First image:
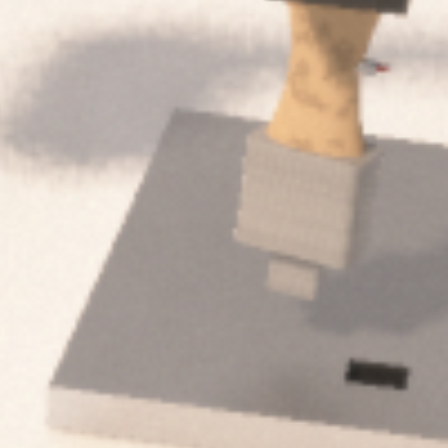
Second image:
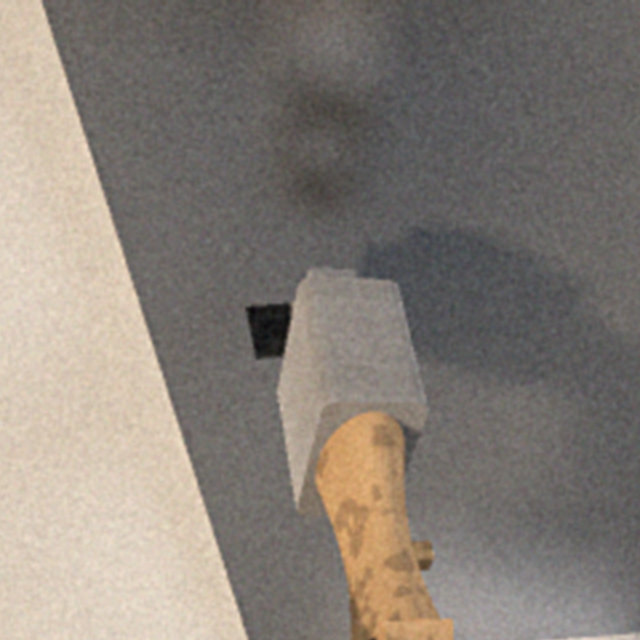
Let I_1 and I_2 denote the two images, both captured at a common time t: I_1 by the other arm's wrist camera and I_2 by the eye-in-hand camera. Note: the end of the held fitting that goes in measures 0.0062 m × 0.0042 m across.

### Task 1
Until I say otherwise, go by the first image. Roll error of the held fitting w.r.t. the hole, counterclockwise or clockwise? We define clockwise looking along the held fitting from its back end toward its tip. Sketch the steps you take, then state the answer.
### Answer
Across its tip, its midline runs from (273, 282) to (319, 295)
Matched to the hole, that would run from (271, 285) to (321, 292)
So it's rolled about 15° clockwise
=> Clockwise

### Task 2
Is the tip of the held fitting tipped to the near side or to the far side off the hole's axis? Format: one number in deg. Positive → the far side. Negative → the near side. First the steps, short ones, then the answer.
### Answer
Tip at (296, 288)
30 mm back along its center line: (327, 57)
If it were straight, that would be at (318, 64)
The difference has a component of 9.1 px to the far side
At about 3.34 px/mm, that's 9.1 / 3.34 = 2.7 mm
Its back end leans asin(2.7 / 30) = 5° that way, so its tip points to the near side
=> -5

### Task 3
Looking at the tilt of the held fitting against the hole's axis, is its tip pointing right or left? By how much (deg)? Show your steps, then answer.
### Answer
Tip at (296, 288)
30 mm back along its center line: (327, 57)
If it were straight, that would be at (318, 64)
The difference has a component of 7.1 px right
At about 8.51 px/mm, that's 7.1 / 8.51 = 0.8 mm
Its back end leans asin(0.8 / 30) = 2° that way, so its tip points left
=> Left, 2 degrees

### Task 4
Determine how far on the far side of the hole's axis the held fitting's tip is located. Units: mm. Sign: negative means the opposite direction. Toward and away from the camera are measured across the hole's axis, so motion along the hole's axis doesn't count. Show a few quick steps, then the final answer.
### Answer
The first image: tip at (296, 288), hole at (377, 374)
The second image: tip at (325, 293), hole at (277, 331)
Let g be the gap along the axis, d the offset away from the first image's camera, and s the offset to the right in the first image
s ≈ -10.9 mm
In the first image it looks 9.2 mm out along the axis: 0.86 g + 0.51 d + 0.01 s = 9.2
In the second image it looks 4.5 mm across the axis (right is positive): 0.99 d + 0.17 s = 4.5
Solving: g = 7.0 mm, d = 6.4 mm
=> 6.4
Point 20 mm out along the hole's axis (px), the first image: (394, 227)
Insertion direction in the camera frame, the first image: [-0.11, 0.91, 0.39]
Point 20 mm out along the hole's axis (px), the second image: (284, 489)
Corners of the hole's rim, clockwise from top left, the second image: (247, 308), (298, 304), (306, 353), (258, 357)
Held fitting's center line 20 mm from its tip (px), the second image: (360, 470)
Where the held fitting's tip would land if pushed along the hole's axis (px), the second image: (322, 239)
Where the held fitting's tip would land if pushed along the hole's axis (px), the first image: (291, 339)

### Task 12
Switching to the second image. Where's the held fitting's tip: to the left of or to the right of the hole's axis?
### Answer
Right

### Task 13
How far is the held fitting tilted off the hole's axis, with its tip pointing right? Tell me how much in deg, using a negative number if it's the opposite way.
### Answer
-5

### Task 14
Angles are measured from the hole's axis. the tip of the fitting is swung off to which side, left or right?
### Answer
left
